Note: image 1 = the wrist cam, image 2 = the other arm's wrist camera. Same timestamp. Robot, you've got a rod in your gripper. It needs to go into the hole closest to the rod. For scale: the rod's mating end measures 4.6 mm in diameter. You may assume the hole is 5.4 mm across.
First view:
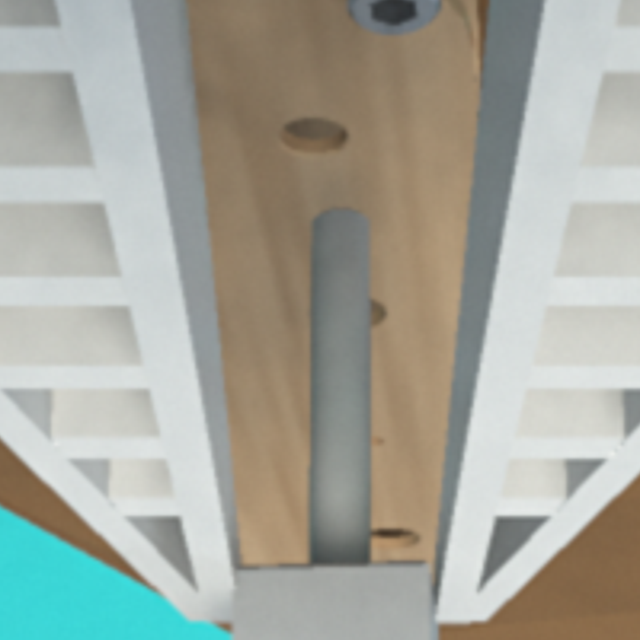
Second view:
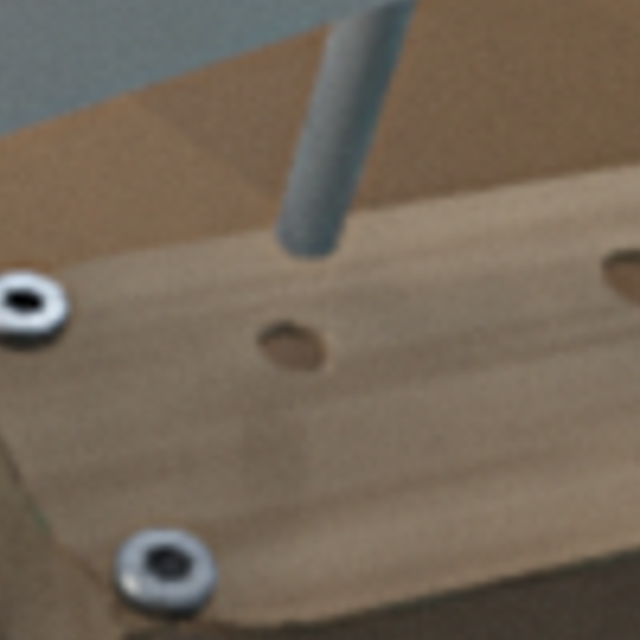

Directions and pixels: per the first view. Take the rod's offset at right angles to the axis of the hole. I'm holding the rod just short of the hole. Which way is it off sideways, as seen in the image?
Right.
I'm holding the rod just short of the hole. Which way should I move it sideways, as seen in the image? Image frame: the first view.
Left.
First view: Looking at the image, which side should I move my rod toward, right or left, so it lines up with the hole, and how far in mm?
Left, 2 mm
